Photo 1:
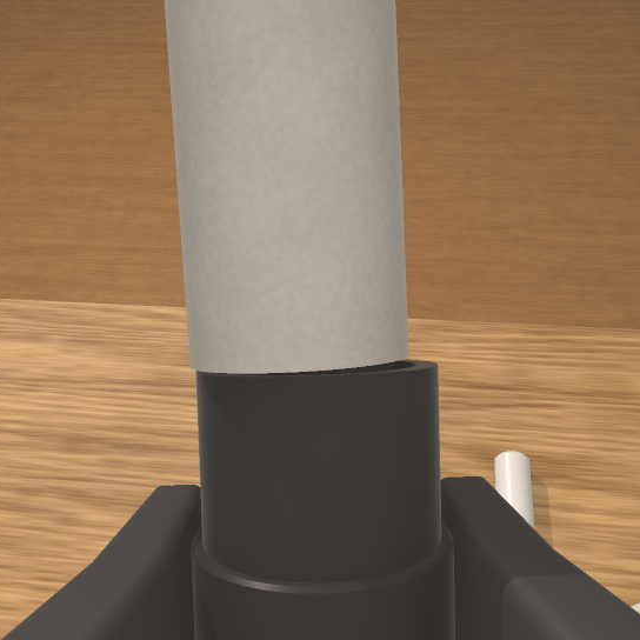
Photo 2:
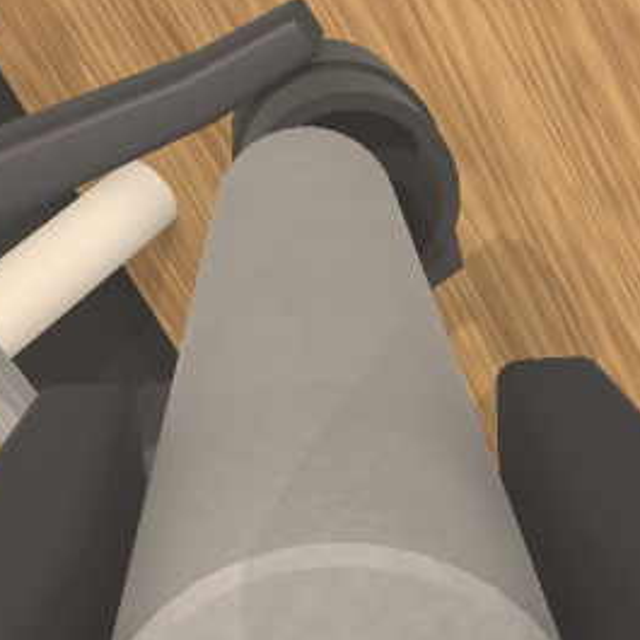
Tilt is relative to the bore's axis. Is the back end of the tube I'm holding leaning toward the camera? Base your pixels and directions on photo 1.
Yes.
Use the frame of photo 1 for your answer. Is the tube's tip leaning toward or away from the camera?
It's leaning away from the camera.
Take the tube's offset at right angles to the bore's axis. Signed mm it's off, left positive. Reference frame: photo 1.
2 mm
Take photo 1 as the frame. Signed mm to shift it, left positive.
-2 mm
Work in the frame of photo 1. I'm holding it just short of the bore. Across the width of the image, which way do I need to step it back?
To the right.
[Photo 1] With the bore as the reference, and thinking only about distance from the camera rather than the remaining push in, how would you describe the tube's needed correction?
Further from the camera
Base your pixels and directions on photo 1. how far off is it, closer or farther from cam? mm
closer, 7 mm
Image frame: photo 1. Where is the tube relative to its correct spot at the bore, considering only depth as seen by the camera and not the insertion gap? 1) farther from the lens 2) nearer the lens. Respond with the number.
2
